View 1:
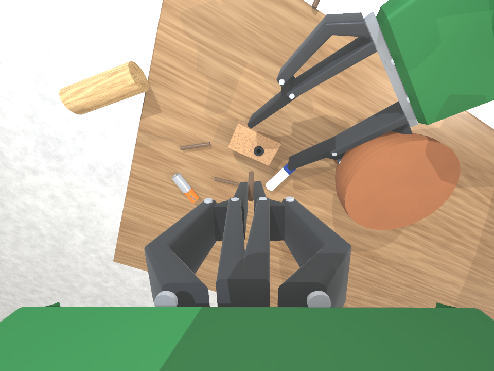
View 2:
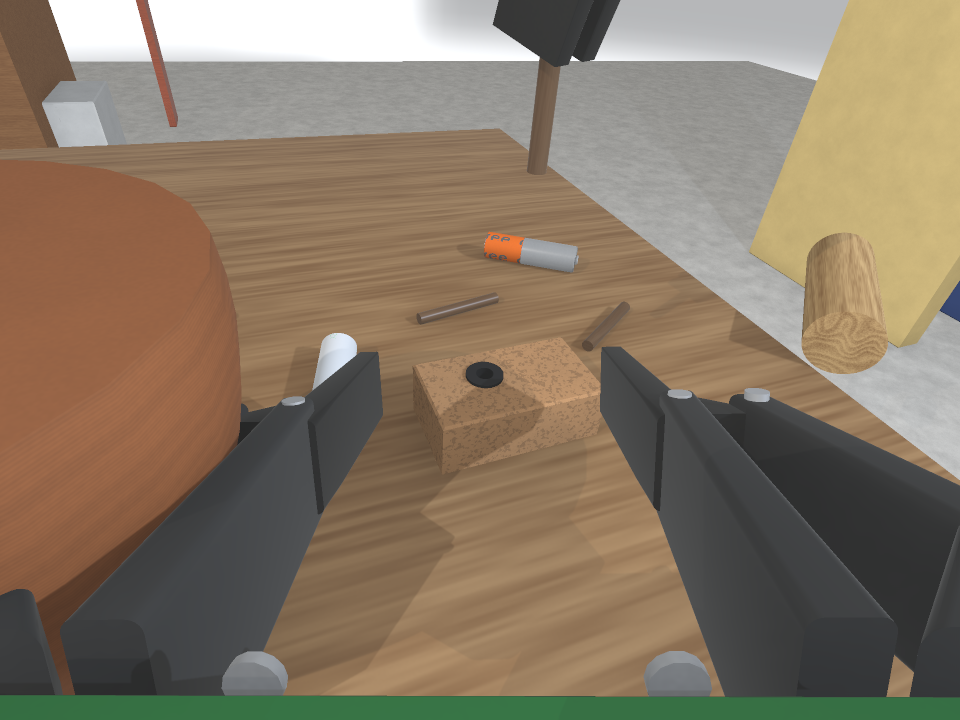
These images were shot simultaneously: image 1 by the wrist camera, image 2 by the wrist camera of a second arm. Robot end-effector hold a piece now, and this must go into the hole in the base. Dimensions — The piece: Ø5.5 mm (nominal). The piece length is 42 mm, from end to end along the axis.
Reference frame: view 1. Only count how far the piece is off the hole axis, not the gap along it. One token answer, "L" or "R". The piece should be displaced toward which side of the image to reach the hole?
R

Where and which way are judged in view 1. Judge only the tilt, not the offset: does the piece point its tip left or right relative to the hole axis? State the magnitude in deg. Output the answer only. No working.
0°

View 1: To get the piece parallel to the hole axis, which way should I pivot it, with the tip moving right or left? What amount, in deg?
0°

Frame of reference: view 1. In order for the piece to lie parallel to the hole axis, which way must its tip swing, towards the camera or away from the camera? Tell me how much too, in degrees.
0°

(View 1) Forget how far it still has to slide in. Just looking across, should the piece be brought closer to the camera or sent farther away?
farther away

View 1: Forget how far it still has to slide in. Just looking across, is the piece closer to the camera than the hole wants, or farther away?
closer
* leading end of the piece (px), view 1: (251, 173)
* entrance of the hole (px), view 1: (258, 151)
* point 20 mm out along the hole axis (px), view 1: (259, 157)
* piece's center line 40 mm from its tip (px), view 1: (250, 197)
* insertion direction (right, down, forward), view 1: [0.03, -0.52, 0.85]
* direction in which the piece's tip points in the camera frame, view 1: [0.03, -0.52, 0.85]
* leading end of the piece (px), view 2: (536, 171)
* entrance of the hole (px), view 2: (484, 373)
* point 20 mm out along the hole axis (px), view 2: (488, 326)
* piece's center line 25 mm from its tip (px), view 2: (548, 72)
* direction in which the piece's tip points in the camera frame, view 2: [-0.06, 0.79, 0.61]
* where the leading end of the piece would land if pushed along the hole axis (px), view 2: (511, 369)
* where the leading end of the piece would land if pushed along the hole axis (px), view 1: (252, 147)
